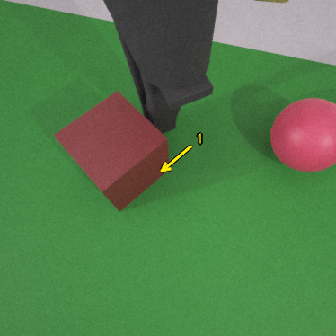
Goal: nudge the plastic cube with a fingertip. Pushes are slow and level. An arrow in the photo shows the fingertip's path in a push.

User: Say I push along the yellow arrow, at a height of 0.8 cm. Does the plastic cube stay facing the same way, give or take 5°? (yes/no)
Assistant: no
